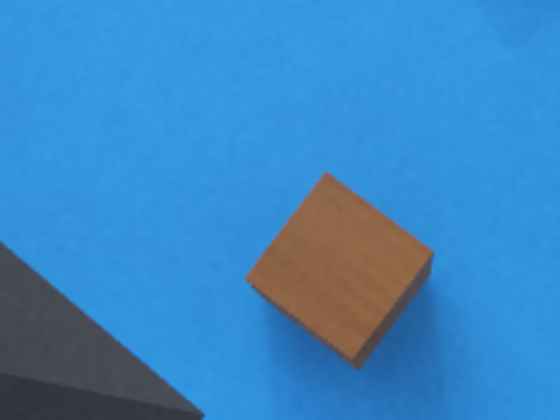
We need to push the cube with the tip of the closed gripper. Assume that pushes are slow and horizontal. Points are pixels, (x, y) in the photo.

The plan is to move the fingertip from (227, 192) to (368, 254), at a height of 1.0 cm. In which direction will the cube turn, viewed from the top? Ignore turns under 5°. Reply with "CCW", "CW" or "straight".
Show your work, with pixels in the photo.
In the photo, it goes mostly right.
The center of mass is at (343, 277).
The push's line passes above the center of mass.
Pushing right, above the center of mass, turns it clockwise.
Answer: CW
